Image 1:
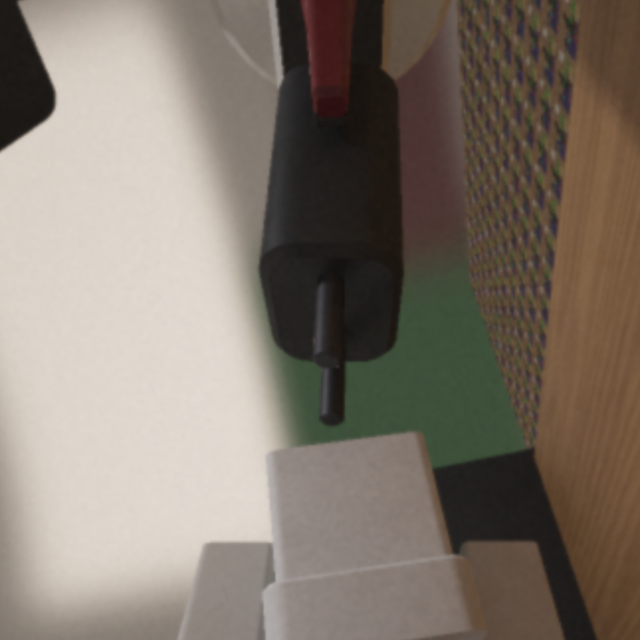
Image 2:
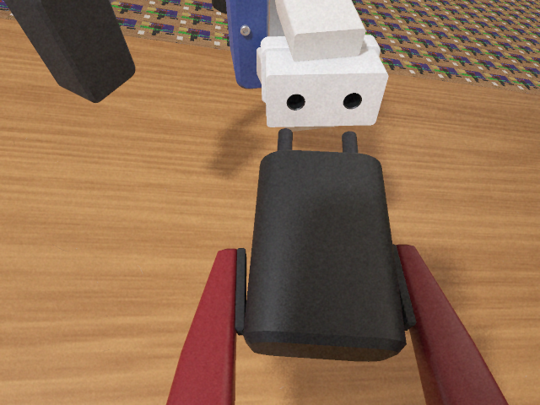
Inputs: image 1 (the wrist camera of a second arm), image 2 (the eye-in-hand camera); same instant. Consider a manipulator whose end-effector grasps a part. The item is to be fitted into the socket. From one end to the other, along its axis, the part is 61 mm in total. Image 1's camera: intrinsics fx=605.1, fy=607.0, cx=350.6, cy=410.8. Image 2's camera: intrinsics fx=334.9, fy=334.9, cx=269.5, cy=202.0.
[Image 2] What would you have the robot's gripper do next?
Tilt the part's back end 7.7 deg to the right and 7.7 deg nearer to the camera, pivoting on its tip. Shift the part 4.2 mm to the right and 1.4 mm further from the camera. Then slide it straight in.
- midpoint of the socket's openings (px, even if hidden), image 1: x=346, y=506
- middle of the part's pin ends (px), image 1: x=329, y=394
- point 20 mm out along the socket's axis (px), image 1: x=329, y=396
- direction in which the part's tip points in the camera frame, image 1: [-0.02, 0.89, -0.46]
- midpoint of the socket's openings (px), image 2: x=324, y=101
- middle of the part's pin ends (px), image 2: x=317, y=133
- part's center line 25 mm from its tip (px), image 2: x=318, y=204
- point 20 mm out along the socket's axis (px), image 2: x=333, y=139
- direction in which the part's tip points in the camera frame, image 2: [0.06, -0.85, 0.52]
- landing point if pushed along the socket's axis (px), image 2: x=310, y=101
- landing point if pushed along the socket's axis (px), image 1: x=345, y=493
